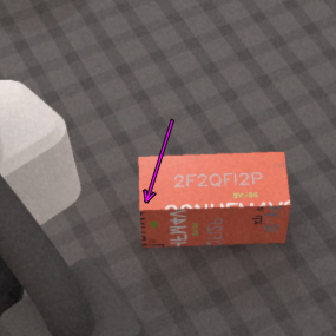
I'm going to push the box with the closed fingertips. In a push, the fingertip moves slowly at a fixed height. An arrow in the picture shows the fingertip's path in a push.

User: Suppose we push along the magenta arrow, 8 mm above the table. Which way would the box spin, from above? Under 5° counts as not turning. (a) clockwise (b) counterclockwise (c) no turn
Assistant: b
